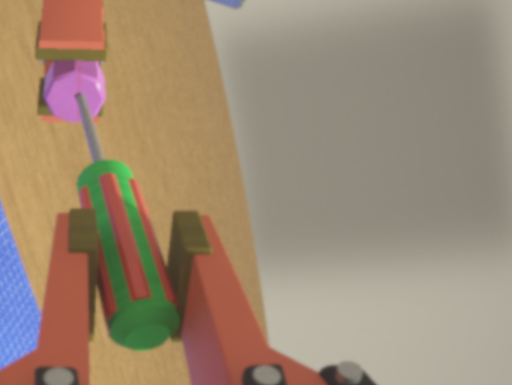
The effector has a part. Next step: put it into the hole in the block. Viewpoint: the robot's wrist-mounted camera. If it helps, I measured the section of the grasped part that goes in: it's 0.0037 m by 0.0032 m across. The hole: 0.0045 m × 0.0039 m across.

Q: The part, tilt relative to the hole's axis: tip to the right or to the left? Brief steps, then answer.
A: Tip at (80,97)
50 mm back along its center line: (106,190)
If it were straight, that would be at (79,192)
The difference has a component of 27.0 px to the right
At about 3.54 px/mm, that's 27.0 / 3.54 = 7.6 mm
Its tail end leans asin(7.6 / 50) = 9° that way, so its tip points to the left
Final answer: left
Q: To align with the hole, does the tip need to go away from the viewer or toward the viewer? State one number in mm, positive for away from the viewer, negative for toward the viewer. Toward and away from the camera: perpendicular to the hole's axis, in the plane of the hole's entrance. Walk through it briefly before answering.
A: Tip at (80,97), hole at (79,98)
Gap along the axis ≈ 12.5 mm
Pushed straight in, it lands at (80,79)
Its miss has a component of 18.7 px toward the viewer
Scale that way ≈ 2.3 px/mm
Offset = 18.7 / 2.3 = 8.1 mm
Final answer: 8.1
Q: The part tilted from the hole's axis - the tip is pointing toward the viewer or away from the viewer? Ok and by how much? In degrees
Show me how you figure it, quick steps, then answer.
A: Tip at (80,97)
50 mm back along its center line: (106,190)
If it were straight, that would be at (79,192)
The difference has a component of 1.3 px toward the viewer
At about 2.66 px/mm, that's 1.3 / 2.66 = 0.5 mm
Its tail end leans asin(0.5 / 50) = 1° that way, so its tip points away from the viewer
Final answer: 1° away
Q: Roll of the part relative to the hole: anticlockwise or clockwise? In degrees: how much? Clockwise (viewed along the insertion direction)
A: Hard to tell from this view: somewhere between 13° clockwise and 30° anticlockwise. A closer look or another angle would help.
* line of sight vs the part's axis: 33°
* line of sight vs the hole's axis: 32°
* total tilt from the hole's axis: 9°
